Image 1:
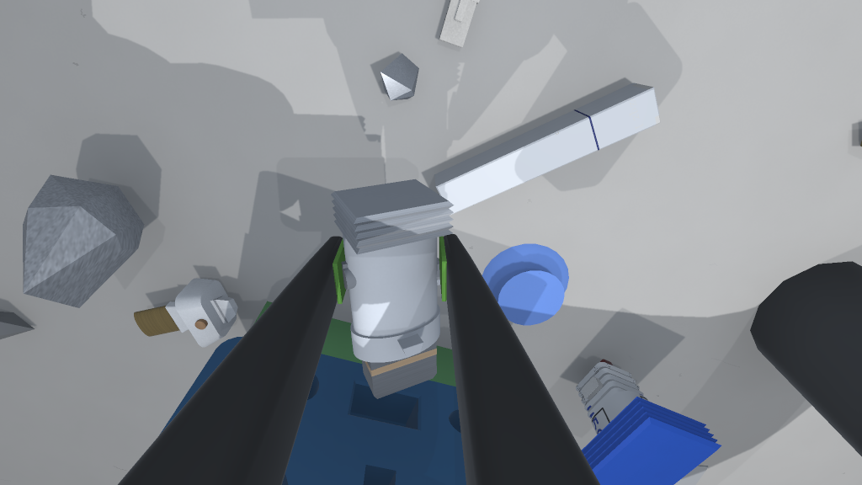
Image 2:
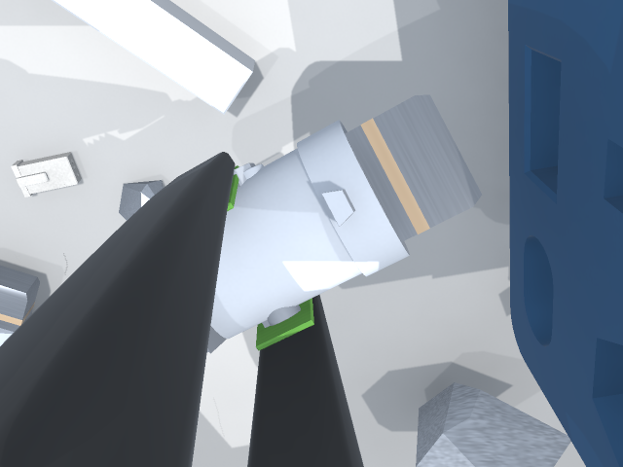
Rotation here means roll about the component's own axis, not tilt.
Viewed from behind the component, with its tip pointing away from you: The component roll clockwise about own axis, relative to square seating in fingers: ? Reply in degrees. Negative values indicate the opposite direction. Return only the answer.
-24
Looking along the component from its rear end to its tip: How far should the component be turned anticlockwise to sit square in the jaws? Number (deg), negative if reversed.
-24
